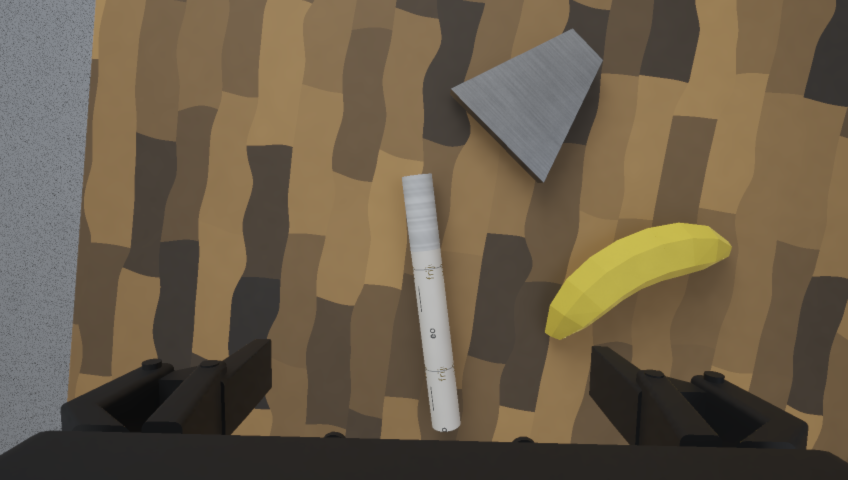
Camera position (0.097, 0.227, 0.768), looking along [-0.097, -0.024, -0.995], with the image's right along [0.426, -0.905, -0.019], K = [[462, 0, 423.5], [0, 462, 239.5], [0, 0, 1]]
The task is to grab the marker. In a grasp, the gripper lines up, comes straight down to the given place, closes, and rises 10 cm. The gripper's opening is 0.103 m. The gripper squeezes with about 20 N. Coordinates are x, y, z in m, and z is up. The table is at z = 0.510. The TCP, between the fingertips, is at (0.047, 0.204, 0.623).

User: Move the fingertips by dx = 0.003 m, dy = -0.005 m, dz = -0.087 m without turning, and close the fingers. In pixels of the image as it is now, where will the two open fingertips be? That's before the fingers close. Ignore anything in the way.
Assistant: (341, 300) and (543, 304)

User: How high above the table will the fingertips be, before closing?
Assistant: 0.026 m

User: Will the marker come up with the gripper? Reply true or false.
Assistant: false

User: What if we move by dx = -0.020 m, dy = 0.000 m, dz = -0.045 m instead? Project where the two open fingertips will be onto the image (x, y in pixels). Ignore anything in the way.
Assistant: (289, 366) and (532, 372)

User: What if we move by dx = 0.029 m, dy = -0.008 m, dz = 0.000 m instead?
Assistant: (329, 296) and (654, 302)
